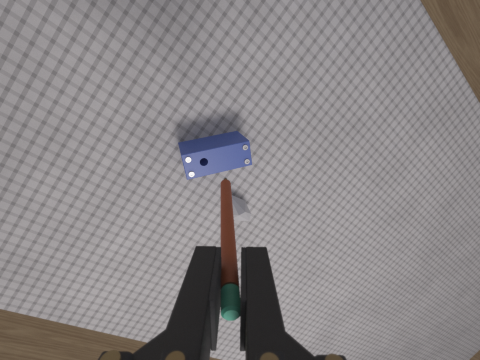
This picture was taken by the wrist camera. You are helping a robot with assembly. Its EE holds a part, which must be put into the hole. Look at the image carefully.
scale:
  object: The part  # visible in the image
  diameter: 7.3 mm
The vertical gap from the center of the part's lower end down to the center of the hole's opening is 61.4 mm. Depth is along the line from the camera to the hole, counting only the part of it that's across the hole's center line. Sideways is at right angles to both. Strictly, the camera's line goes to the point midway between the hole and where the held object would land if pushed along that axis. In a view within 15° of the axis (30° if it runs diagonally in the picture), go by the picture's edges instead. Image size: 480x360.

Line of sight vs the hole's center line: 20°
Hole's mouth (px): (203, 162)
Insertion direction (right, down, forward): [-0.27, -0.38, 0.88]
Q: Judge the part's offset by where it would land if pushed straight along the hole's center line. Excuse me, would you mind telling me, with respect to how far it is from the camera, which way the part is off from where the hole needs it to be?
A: Too near the camera
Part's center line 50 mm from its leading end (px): (226, 213)
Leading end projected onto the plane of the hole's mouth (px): (211, 154)
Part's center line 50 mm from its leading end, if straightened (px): (244, 209)
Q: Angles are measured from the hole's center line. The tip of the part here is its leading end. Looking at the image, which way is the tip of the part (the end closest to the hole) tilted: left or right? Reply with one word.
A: right
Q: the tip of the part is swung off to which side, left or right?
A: right
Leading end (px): (225, 177)
